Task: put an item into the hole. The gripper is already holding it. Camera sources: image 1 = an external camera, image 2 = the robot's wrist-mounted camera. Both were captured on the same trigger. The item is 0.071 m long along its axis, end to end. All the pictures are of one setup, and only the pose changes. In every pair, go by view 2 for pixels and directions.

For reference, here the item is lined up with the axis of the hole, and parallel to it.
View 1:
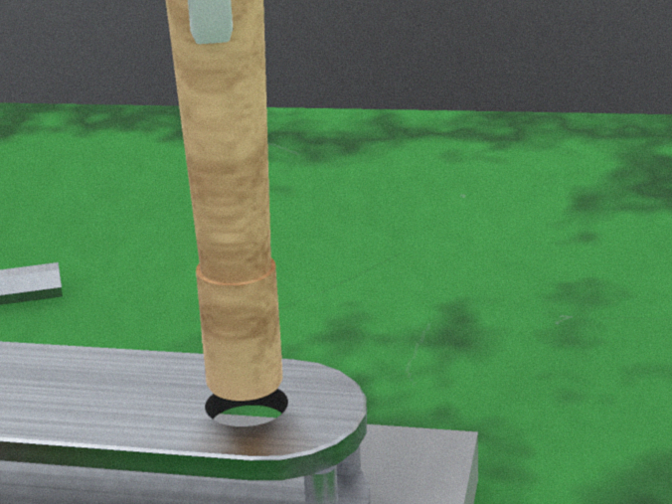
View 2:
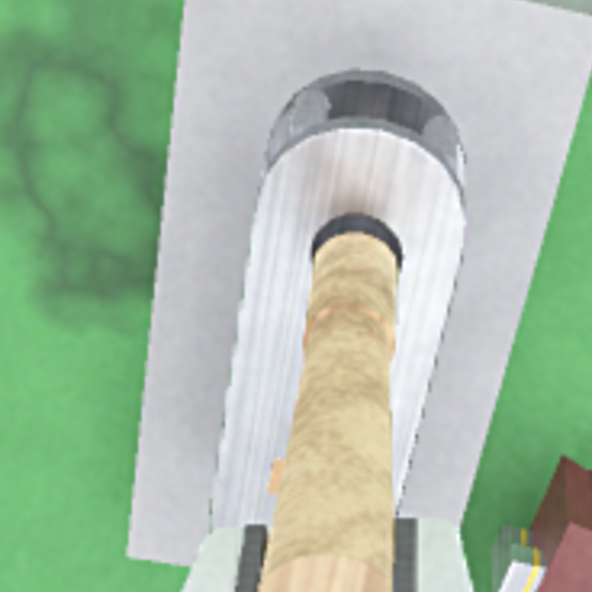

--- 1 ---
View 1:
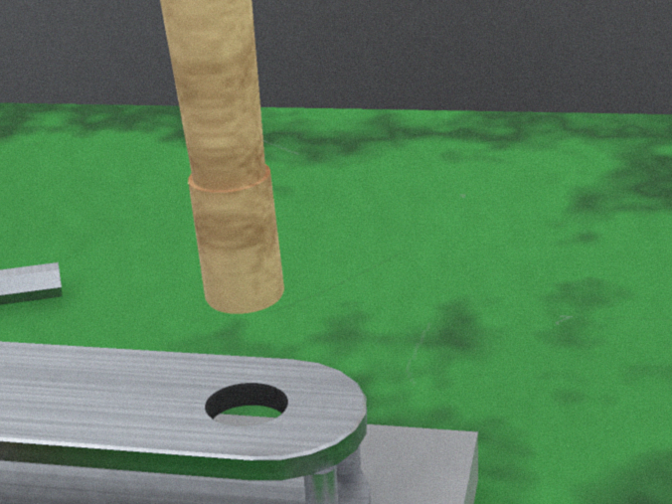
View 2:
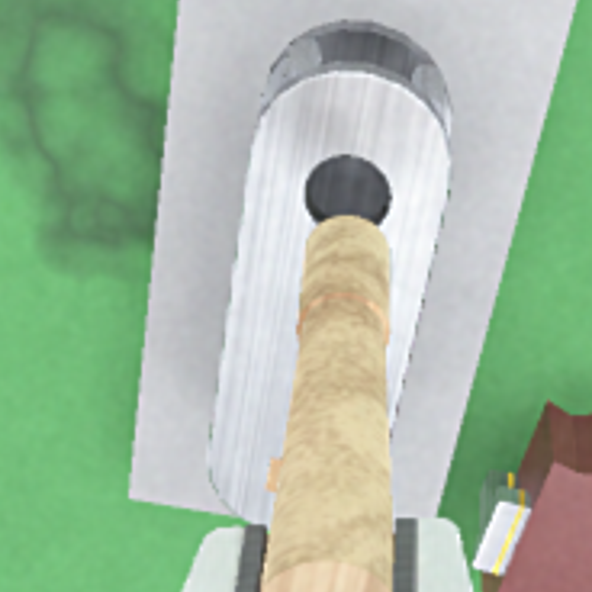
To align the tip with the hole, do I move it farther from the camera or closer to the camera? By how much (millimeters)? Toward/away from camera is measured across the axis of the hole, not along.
farther, 1.2 mm

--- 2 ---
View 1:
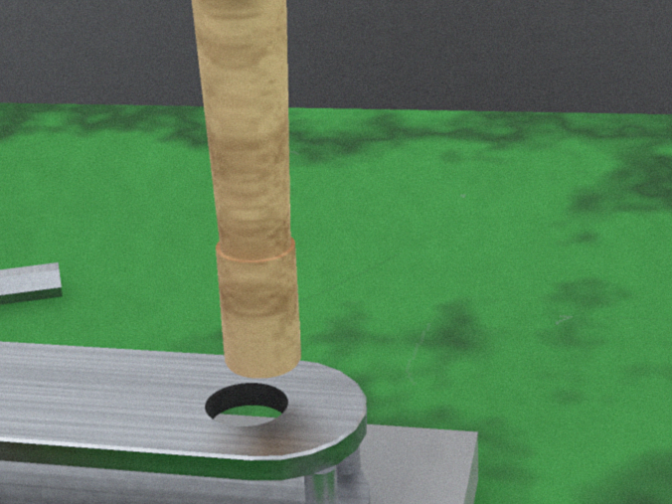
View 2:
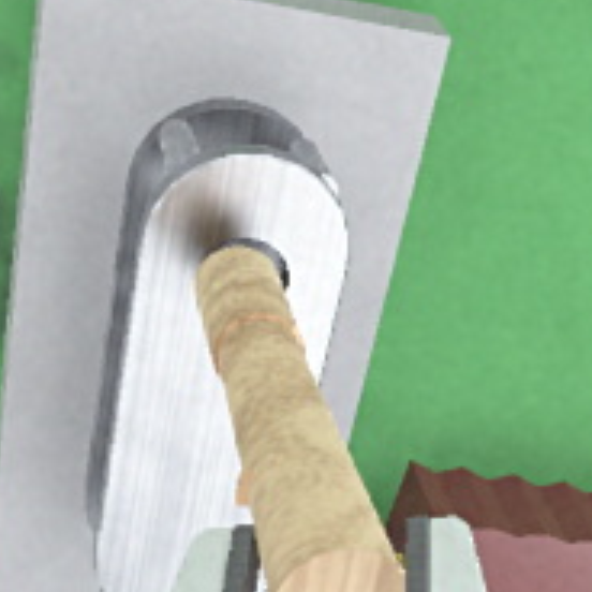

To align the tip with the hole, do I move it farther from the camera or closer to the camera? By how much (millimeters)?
farther, 3.4 mm

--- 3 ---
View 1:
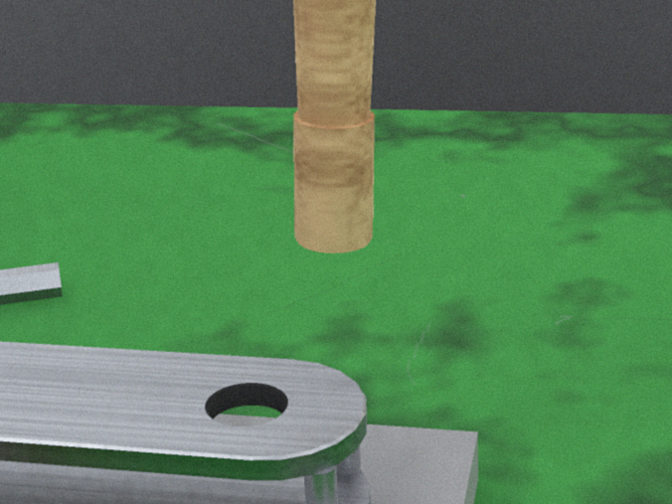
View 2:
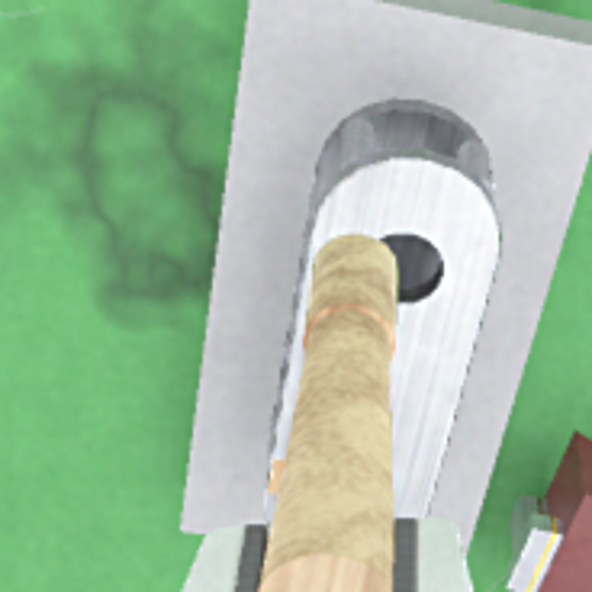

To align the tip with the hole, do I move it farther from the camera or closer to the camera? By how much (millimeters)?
farther, 14.8 mm
